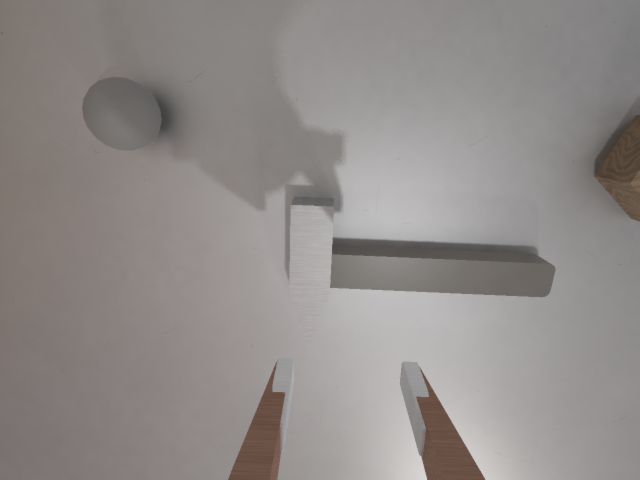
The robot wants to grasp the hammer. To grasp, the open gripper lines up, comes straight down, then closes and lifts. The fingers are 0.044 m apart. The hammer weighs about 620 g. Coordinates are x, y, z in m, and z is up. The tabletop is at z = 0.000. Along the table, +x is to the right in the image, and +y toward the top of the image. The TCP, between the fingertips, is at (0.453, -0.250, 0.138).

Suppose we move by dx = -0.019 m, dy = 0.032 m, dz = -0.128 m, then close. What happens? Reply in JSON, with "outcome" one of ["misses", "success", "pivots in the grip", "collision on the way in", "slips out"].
{"outcome": "success"}

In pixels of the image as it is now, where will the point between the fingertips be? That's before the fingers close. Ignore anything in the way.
(313, 219)

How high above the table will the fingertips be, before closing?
0.010 m
